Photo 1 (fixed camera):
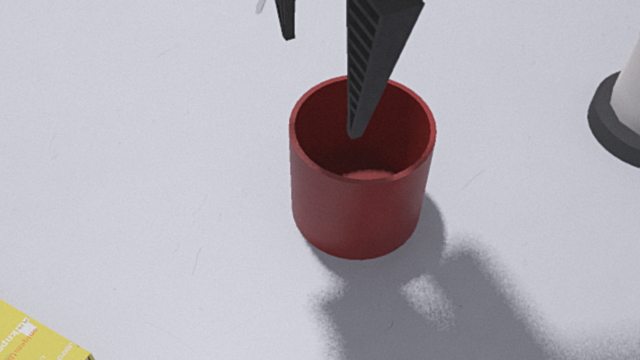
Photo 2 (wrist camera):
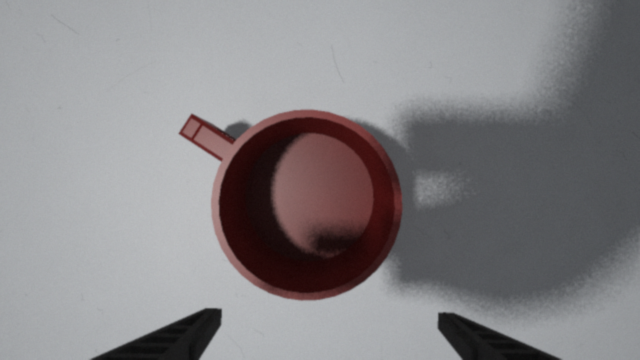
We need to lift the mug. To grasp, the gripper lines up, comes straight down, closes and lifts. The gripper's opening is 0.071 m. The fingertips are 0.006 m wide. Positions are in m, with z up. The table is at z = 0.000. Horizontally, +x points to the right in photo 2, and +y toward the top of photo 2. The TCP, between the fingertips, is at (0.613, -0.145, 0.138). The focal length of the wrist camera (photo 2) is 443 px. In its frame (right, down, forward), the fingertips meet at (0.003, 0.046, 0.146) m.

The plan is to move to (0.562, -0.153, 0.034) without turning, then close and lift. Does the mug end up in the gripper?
No.

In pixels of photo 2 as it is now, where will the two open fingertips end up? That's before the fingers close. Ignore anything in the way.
(170, 271) and (296, 273)

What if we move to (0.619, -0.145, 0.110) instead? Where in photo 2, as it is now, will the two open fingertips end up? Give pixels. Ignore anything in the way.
(251, 293) and (432, 297)

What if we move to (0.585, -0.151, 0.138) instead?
(135, 333) and (351, 337)

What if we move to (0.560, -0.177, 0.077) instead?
(136, 343) and (289, 346)

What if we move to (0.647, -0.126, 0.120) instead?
(325, 247) and (516, 251)

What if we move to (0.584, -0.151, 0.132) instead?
(141, 328) and (348, 332)

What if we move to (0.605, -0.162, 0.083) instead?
(229, 315) and (386, 318)
